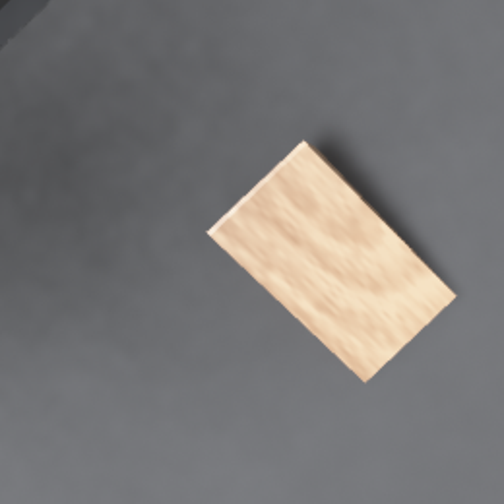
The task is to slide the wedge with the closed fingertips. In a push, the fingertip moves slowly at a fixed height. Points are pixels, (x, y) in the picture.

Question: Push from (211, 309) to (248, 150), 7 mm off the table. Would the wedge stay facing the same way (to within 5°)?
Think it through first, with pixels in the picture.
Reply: In the picture, it goes mostly up.
The center of mass is at (317, 243).
The push's line passes left of the center of mass.
Pushing up, left of the center of mass, turns it clockwise.
Answer: No
